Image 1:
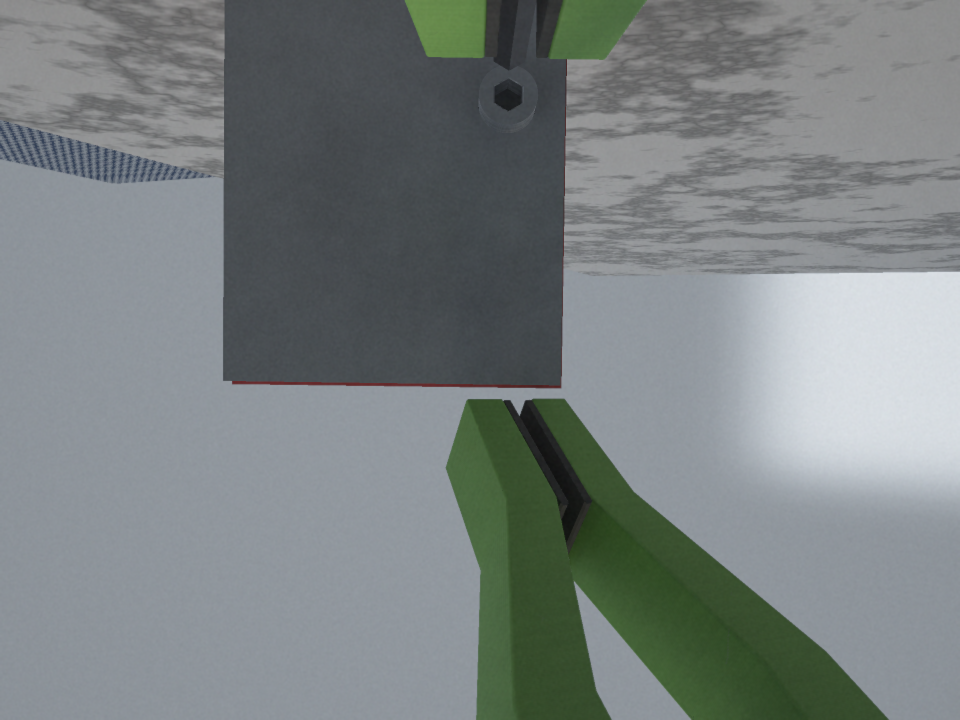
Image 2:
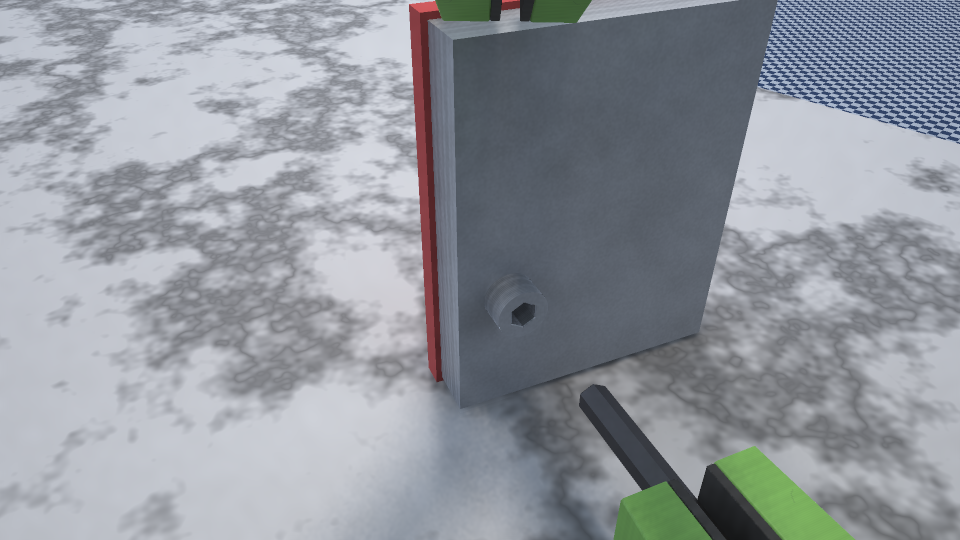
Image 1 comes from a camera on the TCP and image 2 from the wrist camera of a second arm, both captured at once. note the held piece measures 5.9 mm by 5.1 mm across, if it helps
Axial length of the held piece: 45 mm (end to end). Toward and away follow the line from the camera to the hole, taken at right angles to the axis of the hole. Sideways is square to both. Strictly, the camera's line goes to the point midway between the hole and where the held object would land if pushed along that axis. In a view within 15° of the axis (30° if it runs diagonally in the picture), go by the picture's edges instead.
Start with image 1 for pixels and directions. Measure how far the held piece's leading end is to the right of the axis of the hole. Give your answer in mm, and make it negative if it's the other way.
-0.9
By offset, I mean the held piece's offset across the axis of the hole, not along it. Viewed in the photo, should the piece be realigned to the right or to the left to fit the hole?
Right
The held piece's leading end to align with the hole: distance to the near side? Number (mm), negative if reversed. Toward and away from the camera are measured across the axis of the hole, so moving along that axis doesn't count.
-0.3
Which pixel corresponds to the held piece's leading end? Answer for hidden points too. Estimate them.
(509, 53)
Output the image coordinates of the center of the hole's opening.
(508, 94)
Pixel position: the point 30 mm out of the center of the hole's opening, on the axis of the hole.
(516, 42)
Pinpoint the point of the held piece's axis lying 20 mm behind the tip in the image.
(515, 6)
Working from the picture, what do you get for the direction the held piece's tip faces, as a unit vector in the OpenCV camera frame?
[-0.01, -0.03, 1.00]
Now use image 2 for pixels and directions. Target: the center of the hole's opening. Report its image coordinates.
(523, 315)
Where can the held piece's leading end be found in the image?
(590, 394)
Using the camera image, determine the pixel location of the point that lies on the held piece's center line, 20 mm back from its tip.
(656, 478)
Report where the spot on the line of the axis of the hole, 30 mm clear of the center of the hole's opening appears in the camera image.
(601, 415)
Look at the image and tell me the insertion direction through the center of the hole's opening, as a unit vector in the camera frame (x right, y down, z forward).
[-0.40, -0.54, 0.74]
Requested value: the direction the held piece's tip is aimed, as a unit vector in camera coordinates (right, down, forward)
[-0.40, -0.54, 0.74]
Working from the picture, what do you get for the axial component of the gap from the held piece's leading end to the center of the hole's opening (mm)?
25.1 mm
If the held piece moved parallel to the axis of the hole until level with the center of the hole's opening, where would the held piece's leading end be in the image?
(527, 313)
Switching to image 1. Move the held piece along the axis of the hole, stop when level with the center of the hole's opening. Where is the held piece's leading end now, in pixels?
(503, 95)
